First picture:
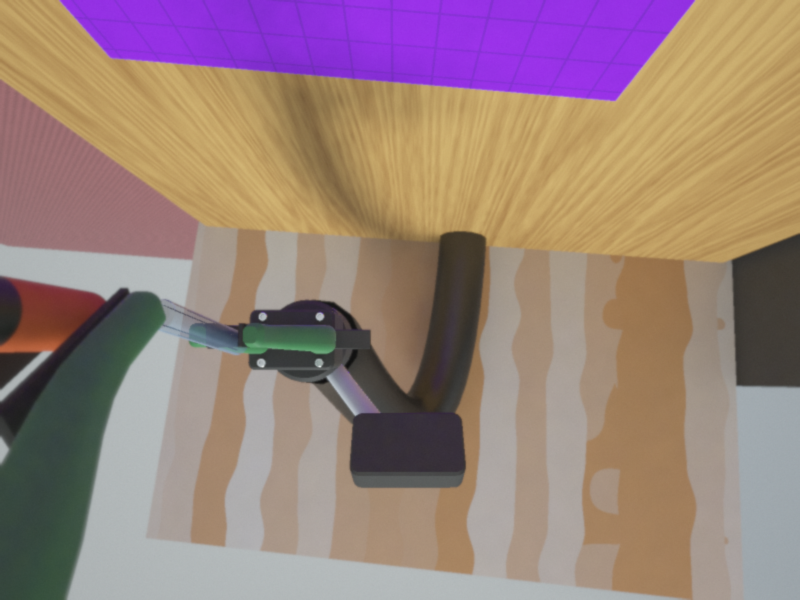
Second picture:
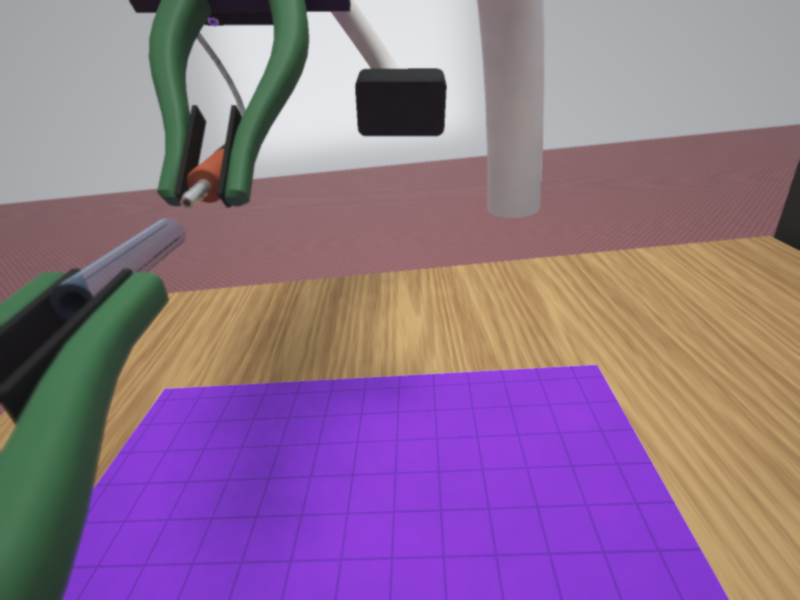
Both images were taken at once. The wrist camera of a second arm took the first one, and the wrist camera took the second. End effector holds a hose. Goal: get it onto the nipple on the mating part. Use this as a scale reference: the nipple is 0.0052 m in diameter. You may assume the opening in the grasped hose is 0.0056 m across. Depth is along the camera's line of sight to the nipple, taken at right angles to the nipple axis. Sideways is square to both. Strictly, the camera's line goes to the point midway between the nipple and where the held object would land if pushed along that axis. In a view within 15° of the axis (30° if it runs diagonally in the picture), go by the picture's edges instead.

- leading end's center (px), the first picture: (160, 314)
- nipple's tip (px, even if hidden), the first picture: (128, 324)
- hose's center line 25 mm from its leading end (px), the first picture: (203, 330)
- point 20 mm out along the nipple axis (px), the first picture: (167, 327)
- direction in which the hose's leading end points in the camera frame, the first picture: [-0.09, -0.25, -0.96]
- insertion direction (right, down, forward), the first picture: [0.00, -0.10, -0.99]
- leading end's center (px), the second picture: (170, 232)
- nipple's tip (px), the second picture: (186, 203)
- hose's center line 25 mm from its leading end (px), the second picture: (133, 260)
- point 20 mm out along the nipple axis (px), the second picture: (159, 228)
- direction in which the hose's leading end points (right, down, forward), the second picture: [-0.07, -0.41, 0.91]
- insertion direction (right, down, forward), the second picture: [0.02, -0.55, 0.83]
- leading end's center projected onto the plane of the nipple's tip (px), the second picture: (190, 213)
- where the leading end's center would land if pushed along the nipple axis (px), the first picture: (129, 309)
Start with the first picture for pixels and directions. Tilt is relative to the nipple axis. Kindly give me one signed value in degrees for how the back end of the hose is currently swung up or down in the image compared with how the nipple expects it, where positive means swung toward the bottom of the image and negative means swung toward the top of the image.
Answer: +8°
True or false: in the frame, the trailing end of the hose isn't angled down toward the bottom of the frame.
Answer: False
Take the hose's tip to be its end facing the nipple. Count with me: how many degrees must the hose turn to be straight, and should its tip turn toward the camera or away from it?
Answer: 6 degrees, toward the camera.
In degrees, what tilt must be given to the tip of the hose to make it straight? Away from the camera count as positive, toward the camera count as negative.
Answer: -6°
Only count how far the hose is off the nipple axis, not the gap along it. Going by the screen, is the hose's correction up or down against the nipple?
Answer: The correction is down on the screen.
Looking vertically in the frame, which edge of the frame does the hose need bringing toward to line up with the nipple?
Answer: The bottom edge
